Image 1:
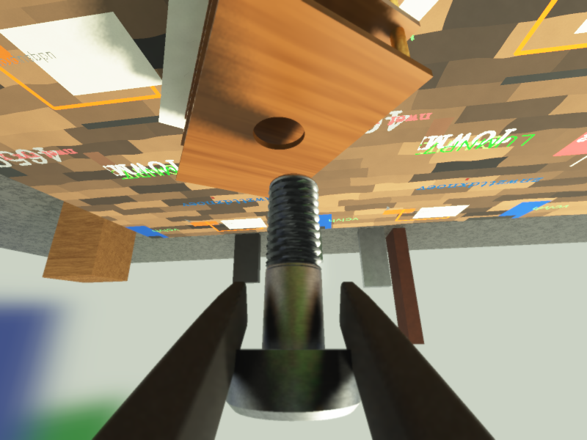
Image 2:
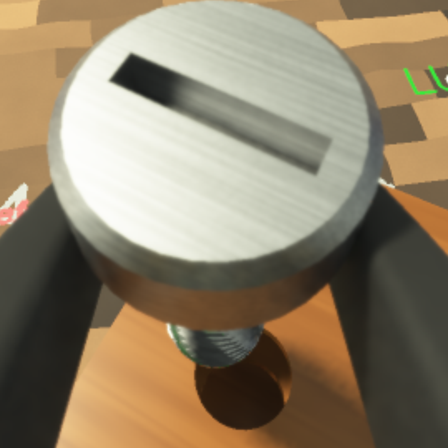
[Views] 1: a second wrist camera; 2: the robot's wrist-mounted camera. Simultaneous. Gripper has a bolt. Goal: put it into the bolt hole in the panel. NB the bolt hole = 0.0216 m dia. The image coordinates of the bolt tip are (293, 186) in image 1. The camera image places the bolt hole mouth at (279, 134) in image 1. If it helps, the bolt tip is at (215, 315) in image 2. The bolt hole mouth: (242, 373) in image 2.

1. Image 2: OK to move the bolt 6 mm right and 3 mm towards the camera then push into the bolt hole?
Not yet. Swing the bolt's rear end 6° away from the camera, pivoting on its tip. Then make that move, and slide it straight in.
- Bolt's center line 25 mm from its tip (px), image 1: (293, 245)
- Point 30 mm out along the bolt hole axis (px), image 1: (279, 201)
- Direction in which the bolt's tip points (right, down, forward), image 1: [0.00, -0.91, 0.42]
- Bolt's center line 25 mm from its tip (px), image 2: (215, 268)
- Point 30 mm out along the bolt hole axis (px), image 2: (244, 316)
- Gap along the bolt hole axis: 22 mm
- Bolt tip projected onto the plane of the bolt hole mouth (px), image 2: (217, 356)
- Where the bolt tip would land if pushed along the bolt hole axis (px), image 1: (292, 139)
